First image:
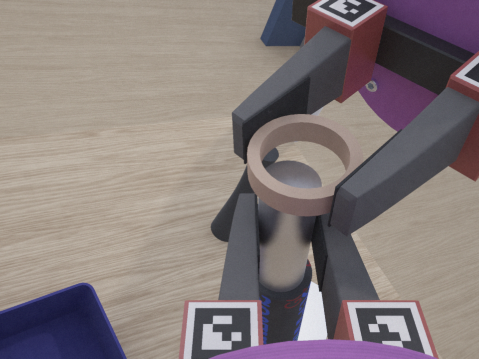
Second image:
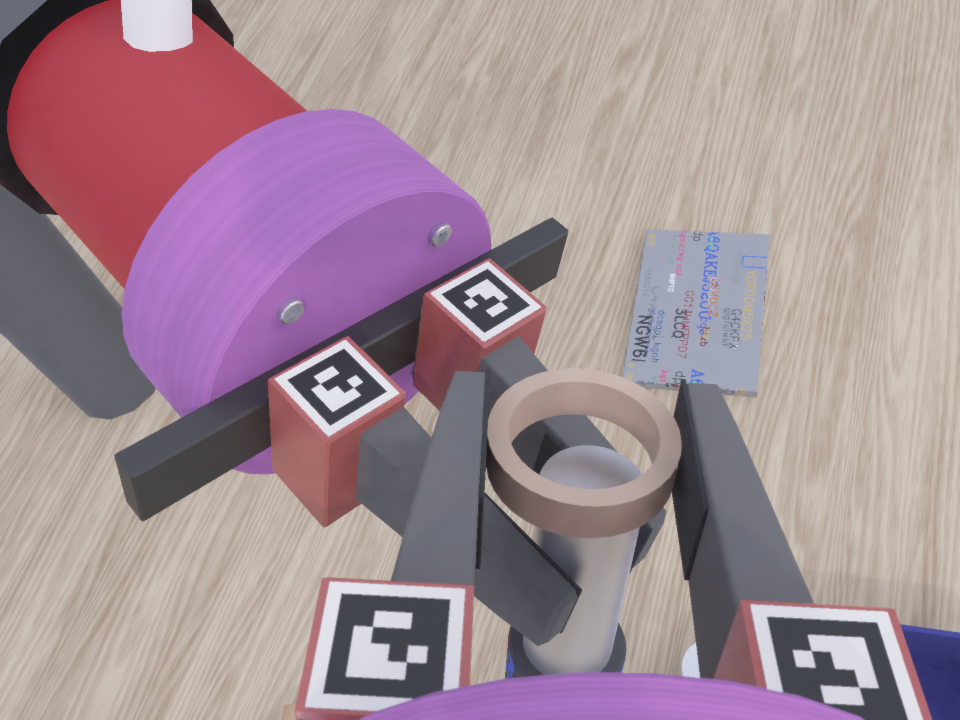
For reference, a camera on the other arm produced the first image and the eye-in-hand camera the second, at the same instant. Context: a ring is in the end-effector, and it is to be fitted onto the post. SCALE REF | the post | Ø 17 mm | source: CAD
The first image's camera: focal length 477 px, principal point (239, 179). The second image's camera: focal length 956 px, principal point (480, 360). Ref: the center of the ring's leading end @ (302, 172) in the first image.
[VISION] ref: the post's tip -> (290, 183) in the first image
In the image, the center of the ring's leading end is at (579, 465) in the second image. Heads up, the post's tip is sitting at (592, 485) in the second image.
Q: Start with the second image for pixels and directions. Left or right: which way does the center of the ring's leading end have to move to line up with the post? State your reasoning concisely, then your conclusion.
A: Leading end at (579, 465), post at (592, 485)
Gap along the axis ≈ 5.8 mm
Pushed straight on, it lands at (575, 489)
Its miss has a component of 15.9 px left
Scale that way ≈ 6.42 px/mm
Offset = 15.9 / 6.42 = 2.5 mm
=> Right
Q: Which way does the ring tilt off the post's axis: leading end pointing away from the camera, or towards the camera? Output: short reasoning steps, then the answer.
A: If it were straight, the ring would be seen about 42° from end-on
It's seen about 44° from end-on
Its rear end leans 44 - 42 = 2° away from the camera, so its leading end points towards the camera
=> Towards
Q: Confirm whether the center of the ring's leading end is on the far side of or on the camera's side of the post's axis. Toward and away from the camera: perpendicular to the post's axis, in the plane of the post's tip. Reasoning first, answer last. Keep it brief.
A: The second image: leading end at (579, 465), post at (592, 485)
The first image: leading end at (302, 172), post at (290, 183)
Let g be the gap along the axis, d the offset away from the second image's camera, and s the offset to the right in the second image
s ≈ -2.5 mm
In the second image it looks 2.7 mm out along the axis: 0.65 g + 0.76 d + 0.01 s = 2.7
In the first image it looks 3.3 mm out along the axis: 0.66 g - 0.53 d + 0.54 s = 3.3
Solving: g = 5.9 mm, d = -1.4 mm
=> Camera's side
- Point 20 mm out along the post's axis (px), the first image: (297, 128)
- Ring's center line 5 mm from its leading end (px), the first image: (304, 159)
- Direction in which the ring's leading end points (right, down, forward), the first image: [0.03, 0.64, 0.77]
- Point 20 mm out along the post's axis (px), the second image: (607, 395)
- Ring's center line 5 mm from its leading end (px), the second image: (582, 442)
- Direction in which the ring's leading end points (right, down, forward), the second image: [-0.03, 0.76, 0.65]
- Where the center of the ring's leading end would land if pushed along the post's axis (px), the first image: (300, 186)
